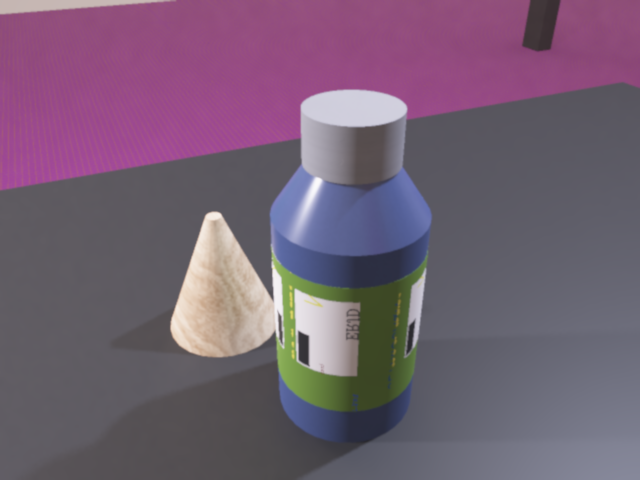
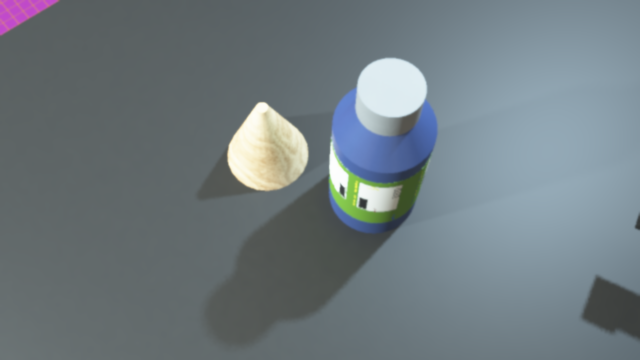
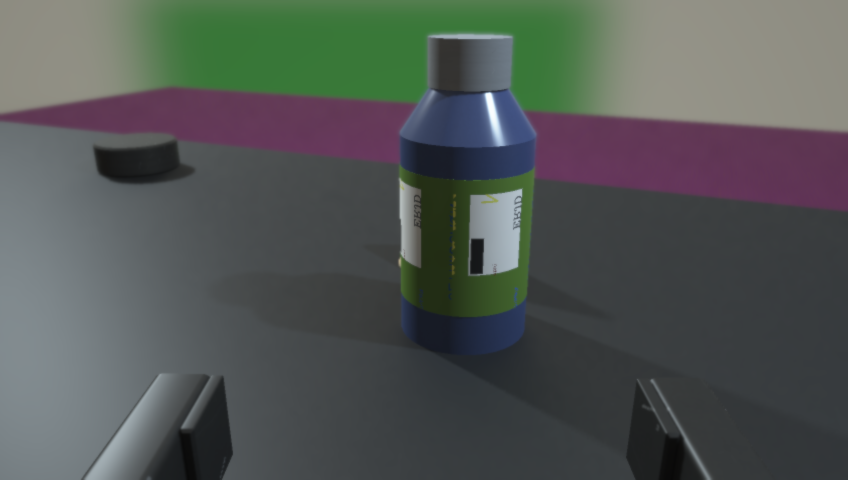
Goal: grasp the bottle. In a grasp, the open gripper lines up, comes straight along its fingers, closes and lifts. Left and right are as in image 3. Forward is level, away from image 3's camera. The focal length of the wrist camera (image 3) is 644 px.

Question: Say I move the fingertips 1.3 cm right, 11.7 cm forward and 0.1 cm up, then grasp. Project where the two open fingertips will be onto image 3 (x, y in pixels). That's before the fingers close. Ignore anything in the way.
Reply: (360, 211) and (568, 212)

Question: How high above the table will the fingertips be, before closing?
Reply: 4.7 cm

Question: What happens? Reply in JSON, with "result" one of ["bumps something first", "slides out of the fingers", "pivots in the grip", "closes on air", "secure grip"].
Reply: {"result": "secure grip"}

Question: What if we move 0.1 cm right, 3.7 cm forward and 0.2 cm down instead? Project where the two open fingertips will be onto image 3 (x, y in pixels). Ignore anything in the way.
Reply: (279, 326) and (587, 328)
